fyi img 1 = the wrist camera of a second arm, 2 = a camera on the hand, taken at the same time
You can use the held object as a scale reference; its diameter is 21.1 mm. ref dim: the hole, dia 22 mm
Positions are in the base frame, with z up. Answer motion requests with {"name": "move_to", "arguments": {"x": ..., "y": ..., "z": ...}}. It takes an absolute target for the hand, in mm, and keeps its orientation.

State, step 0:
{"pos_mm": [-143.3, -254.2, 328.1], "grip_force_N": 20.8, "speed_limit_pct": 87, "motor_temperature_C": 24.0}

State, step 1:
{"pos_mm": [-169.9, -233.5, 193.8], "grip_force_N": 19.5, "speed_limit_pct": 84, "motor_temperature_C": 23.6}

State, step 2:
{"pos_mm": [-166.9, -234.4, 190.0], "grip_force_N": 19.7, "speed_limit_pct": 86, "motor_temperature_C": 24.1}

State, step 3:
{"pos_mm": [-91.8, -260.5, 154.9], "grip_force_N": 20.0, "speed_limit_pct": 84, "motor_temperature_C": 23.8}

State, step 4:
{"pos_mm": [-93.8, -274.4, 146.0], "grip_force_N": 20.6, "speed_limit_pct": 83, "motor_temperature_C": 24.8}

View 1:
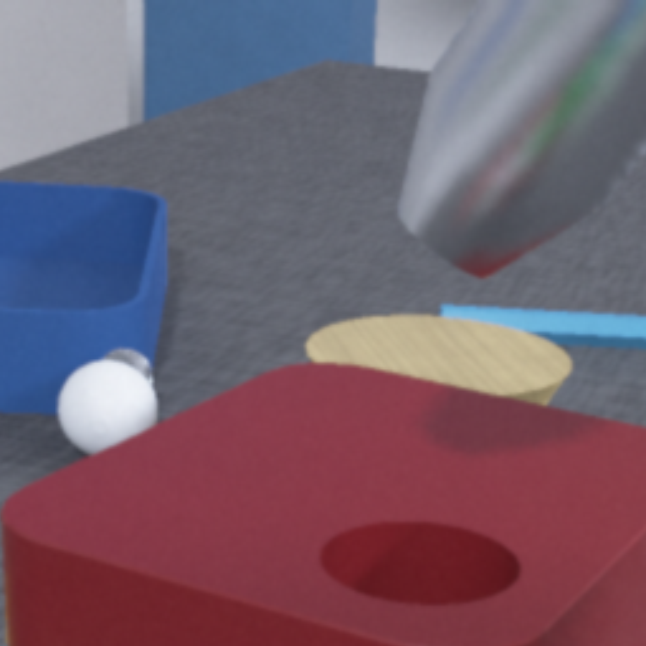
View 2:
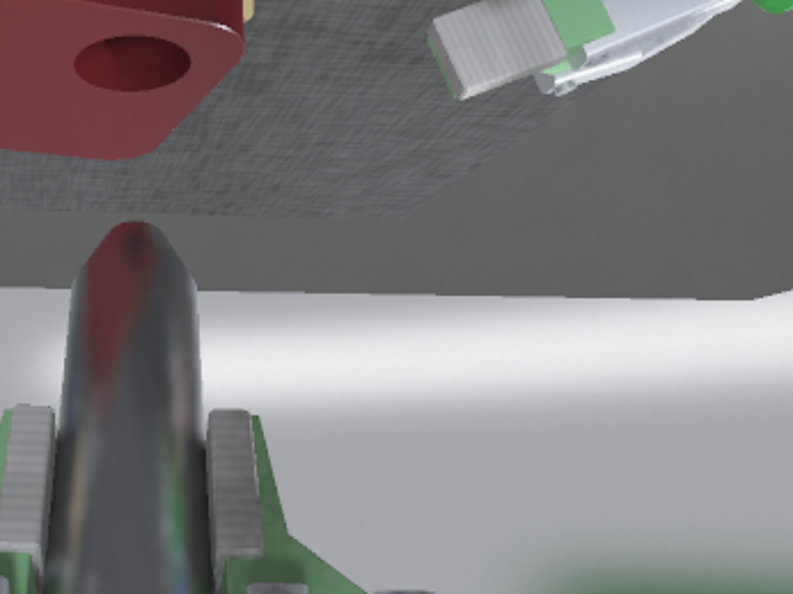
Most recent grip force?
20.6 N
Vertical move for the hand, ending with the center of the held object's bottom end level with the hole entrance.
{"name": "move_to", "arguments": {"x": -93.8, "y": -274.4, "z": 111.1}}
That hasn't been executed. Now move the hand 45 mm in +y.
{"name": "move_to", "arguments": {"x": -93.8, "y": -229.4, "z": 146.0}}
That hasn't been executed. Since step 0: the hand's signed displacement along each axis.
[49.5, -20.2, -182.1]
